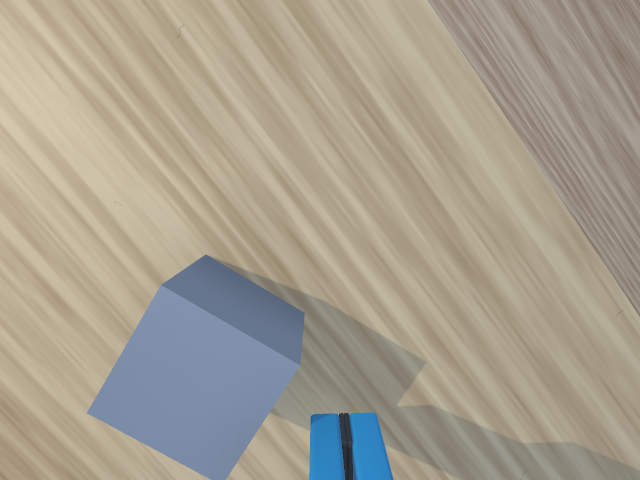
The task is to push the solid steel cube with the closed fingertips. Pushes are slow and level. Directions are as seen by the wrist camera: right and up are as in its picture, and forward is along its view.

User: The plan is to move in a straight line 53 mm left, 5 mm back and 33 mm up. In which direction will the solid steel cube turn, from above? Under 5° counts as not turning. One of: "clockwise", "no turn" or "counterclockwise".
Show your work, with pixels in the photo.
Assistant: The push goes from (344, 433) to (221, 364).
In the photo, it goes mostly left.
The center of mass is at (212, 355).
The push's line passes through the center of mass.
Pushing left, through the center of mass, slides it with almost no turn.
Answer: no turn
